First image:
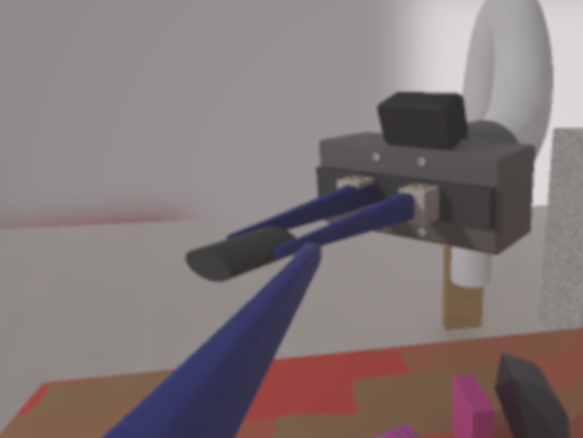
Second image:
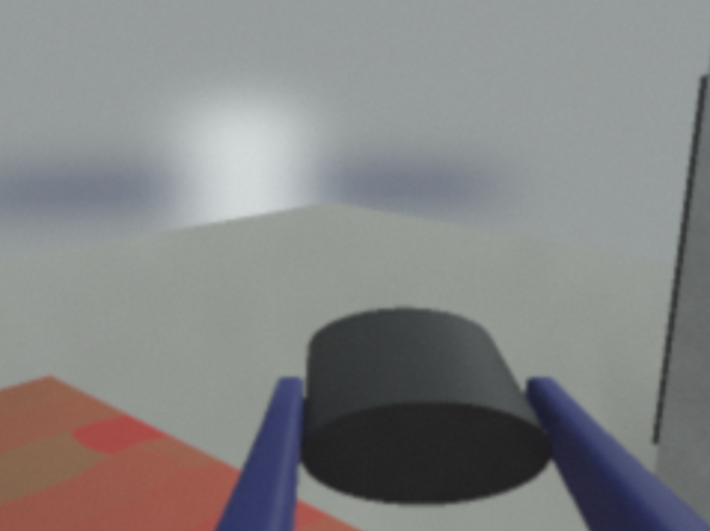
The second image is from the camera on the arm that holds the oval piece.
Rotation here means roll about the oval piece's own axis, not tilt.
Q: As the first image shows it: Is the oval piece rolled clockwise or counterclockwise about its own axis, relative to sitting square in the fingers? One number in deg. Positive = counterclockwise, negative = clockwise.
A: -1
